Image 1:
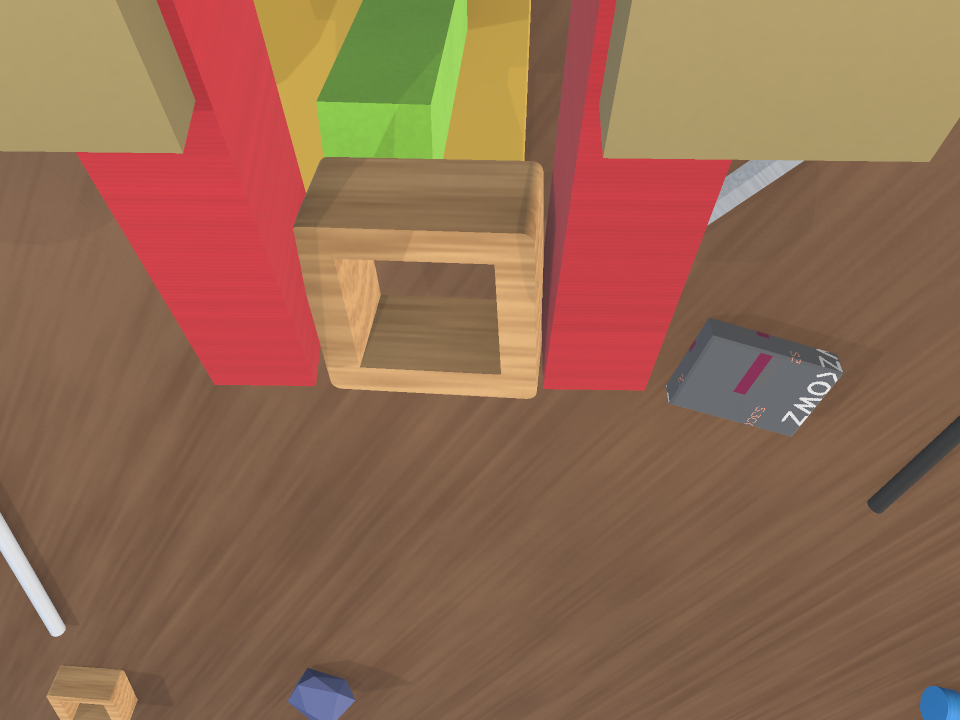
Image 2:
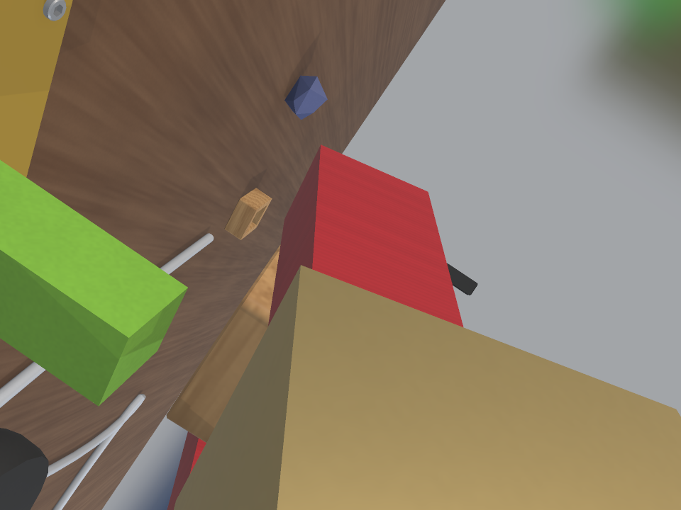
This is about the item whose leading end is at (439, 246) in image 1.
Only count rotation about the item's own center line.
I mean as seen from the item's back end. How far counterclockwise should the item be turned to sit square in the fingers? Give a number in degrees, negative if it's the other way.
-4
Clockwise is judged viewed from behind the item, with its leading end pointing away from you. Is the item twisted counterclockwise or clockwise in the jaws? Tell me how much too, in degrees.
Counterclockwise, 4 degrees
